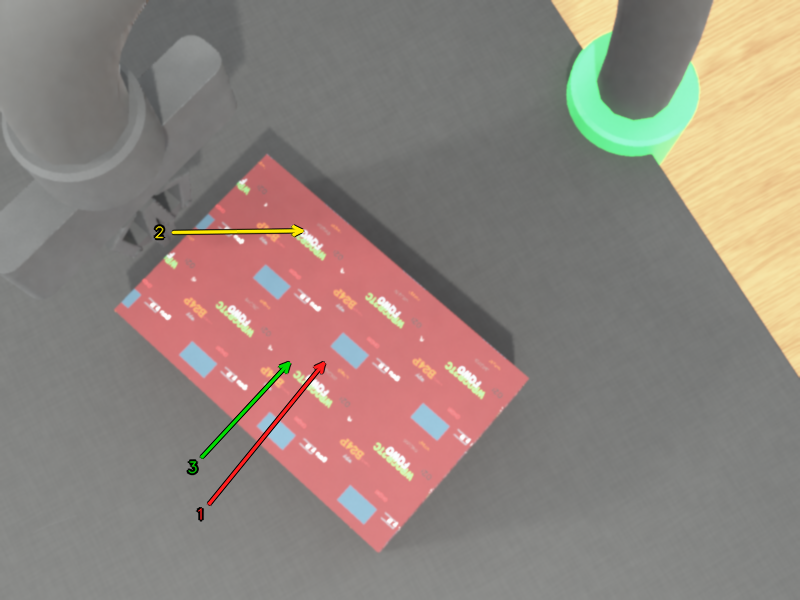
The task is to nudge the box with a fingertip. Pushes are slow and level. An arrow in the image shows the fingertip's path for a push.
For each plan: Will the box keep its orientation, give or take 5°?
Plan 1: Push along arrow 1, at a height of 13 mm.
Yes.
